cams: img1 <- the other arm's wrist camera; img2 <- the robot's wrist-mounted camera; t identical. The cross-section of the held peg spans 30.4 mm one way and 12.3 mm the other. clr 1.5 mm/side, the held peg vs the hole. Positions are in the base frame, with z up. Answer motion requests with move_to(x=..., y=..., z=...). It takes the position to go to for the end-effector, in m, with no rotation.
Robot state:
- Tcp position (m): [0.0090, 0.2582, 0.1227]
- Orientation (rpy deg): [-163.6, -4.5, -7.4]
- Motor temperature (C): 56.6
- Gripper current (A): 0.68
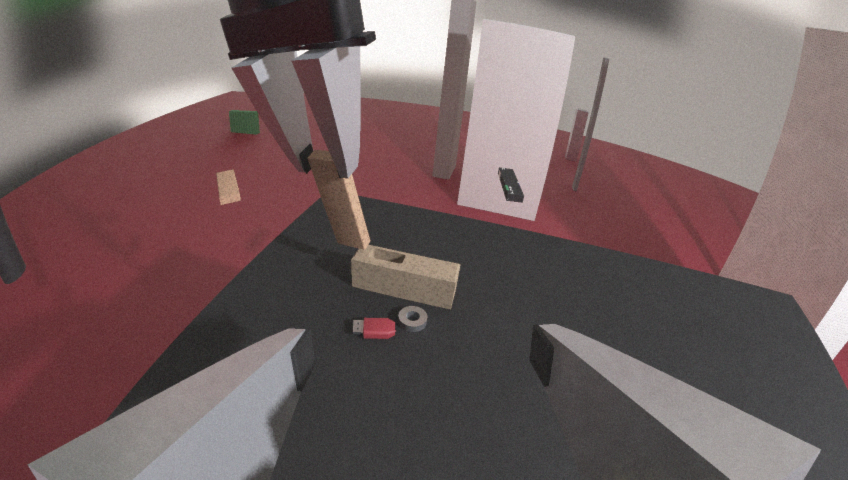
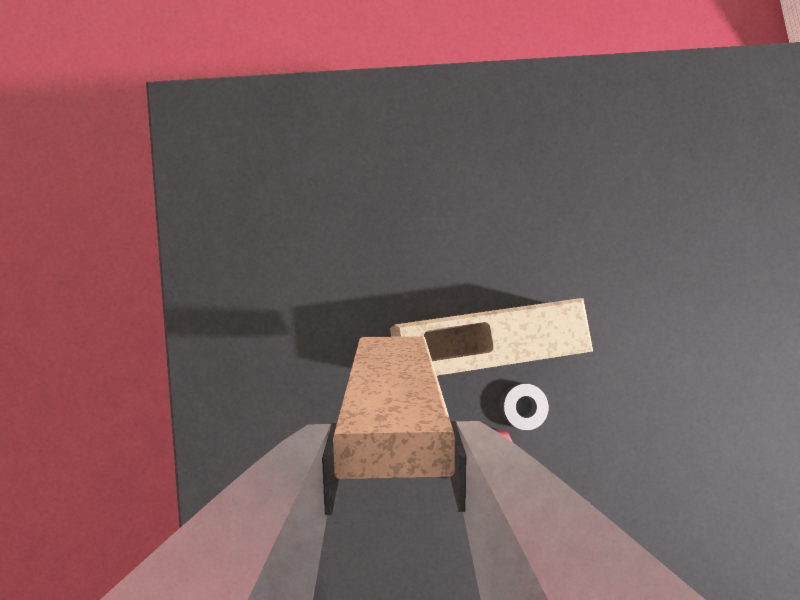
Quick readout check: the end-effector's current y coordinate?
0.2582
